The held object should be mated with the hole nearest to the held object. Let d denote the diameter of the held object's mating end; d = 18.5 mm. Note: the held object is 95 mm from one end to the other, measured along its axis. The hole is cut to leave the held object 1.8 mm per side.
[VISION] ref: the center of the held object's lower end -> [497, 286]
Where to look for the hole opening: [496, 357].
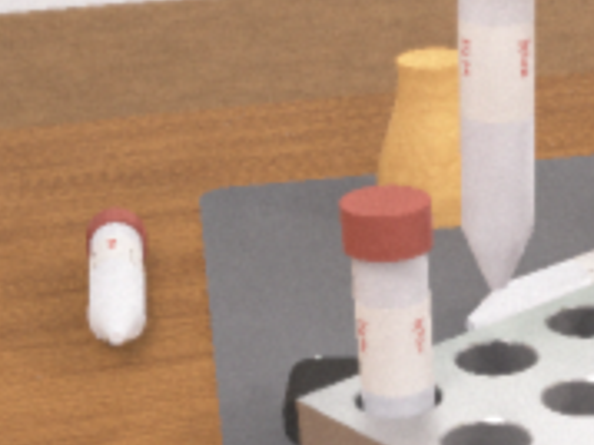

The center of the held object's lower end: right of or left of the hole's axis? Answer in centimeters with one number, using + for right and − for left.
0.1
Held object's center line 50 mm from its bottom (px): [496, 99]
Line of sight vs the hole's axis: 65.2°
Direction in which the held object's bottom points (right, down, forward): [0.00, 0.87, 0.50]
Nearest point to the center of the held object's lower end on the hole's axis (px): [494, 289]
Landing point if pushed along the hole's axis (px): [500, 355]
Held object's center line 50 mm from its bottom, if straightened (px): [491, 99]
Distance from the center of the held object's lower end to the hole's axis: 0.2 cm
